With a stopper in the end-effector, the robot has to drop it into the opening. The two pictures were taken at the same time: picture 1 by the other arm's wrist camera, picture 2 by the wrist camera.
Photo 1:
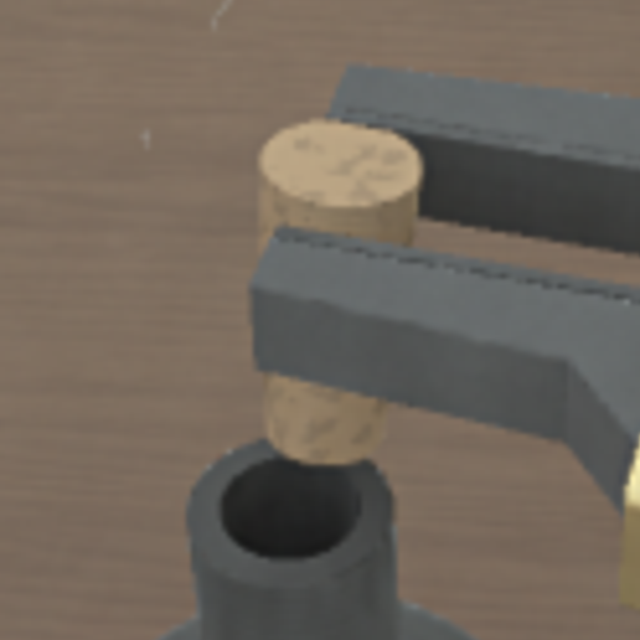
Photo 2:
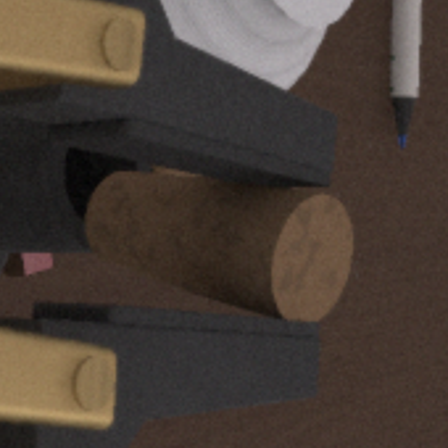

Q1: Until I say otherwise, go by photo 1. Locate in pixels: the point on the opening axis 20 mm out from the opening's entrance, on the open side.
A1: (278, 356)
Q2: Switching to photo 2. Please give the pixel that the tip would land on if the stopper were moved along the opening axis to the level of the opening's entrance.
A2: (86, 217)
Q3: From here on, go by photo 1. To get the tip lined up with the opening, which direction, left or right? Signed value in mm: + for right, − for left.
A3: -3.9
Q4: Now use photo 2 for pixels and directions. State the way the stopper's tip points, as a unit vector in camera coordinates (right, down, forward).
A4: [-0.84, -0.27, 0.46]
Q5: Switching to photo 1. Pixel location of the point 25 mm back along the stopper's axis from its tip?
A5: (338, 206)
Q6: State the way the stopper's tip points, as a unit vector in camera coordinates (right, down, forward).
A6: [-0.08, 0.76, 0.65]
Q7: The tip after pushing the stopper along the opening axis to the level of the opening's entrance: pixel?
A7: (327, 468)
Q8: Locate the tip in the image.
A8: (325, 429)
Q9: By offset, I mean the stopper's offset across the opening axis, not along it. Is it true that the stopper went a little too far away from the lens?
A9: Yes
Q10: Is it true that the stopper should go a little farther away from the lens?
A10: No
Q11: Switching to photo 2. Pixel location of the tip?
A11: (119, 216)
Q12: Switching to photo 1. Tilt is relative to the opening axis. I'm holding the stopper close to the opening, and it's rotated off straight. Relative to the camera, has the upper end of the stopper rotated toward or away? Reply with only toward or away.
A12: away
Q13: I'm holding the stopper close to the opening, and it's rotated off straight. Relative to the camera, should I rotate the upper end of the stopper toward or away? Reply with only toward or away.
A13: toward
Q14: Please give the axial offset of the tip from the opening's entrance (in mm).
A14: 5.4 mm
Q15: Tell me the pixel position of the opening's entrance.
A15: (290, 507)
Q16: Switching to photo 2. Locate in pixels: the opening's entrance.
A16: (101, 172)
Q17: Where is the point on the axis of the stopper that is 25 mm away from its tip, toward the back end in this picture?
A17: (280, 252)
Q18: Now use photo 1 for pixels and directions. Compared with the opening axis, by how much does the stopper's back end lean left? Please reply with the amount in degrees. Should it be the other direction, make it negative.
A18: -6
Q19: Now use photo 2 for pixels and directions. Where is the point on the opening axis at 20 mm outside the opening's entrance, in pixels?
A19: (231, 167)
